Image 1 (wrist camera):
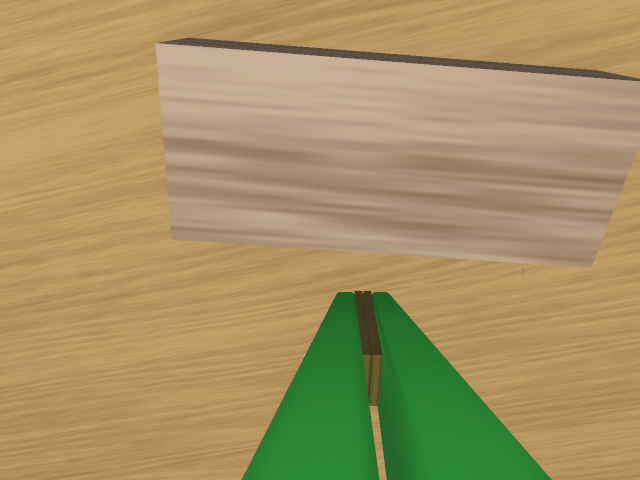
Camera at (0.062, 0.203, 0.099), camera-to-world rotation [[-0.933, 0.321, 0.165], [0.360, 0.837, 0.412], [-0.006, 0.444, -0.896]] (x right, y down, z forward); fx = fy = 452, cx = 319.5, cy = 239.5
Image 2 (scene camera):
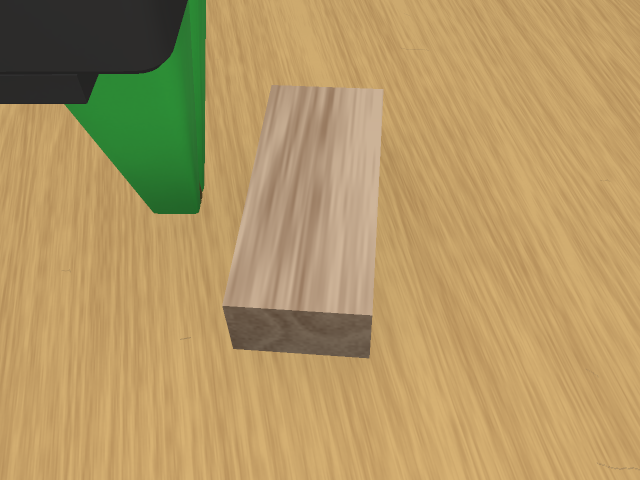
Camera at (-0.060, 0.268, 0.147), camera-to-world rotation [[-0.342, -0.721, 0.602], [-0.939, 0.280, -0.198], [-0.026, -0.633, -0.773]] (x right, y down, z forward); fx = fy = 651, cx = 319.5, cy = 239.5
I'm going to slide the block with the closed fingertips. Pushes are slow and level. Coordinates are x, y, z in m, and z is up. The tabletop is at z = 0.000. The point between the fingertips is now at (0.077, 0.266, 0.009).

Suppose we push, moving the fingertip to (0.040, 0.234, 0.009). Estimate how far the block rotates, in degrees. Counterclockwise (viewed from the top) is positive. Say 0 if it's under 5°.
33

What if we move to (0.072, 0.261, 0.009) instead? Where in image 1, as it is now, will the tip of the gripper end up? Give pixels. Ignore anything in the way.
(373, 289)
